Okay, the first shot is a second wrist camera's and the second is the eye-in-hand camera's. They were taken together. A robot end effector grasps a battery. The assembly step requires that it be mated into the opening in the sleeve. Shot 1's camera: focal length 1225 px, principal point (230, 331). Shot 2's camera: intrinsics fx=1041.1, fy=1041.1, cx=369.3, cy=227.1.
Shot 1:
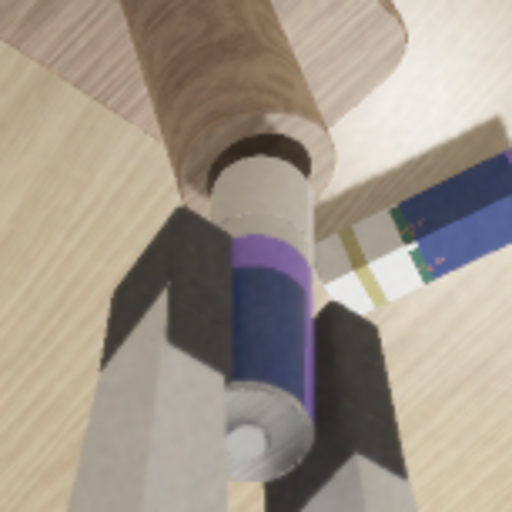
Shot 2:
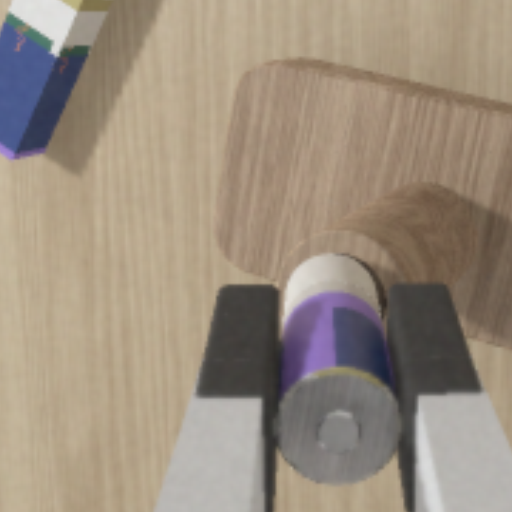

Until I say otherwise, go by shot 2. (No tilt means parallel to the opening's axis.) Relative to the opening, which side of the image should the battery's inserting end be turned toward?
Right
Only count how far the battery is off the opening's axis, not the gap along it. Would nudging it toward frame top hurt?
Yes
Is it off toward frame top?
Yes
